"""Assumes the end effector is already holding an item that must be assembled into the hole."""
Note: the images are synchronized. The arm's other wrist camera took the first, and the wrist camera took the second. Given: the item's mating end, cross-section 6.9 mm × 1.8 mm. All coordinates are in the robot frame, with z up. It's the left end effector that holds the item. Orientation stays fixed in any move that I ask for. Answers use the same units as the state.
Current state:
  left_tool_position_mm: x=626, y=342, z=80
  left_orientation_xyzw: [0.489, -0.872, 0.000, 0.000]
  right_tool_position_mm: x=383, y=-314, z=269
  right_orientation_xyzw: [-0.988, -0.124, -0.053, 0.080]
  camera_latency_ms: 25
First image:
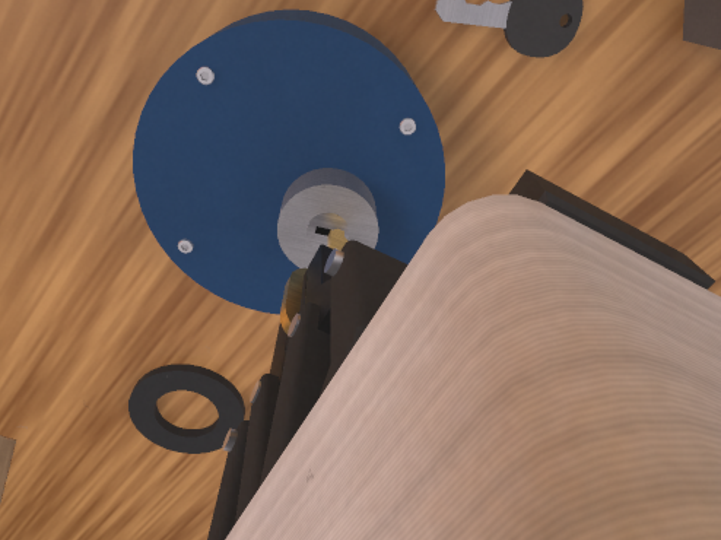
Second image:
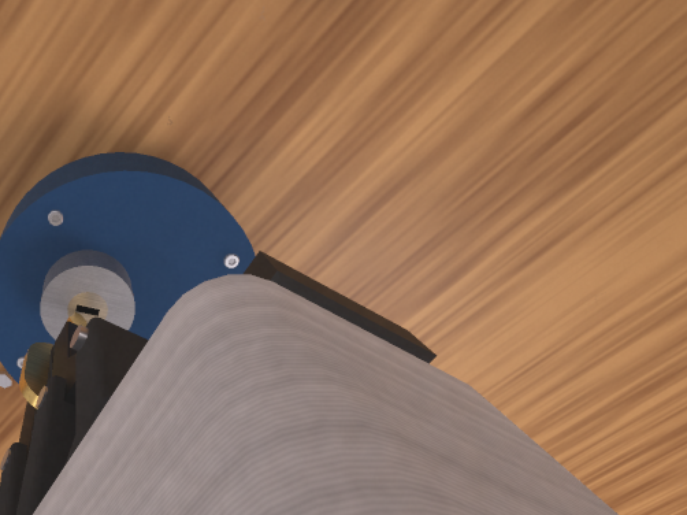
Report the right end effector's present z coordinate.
269

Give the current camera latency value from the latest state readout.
25 ms

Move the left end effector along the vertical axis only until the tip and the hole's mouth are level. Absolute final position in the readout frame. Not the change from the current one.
x=626, y=342, z=78
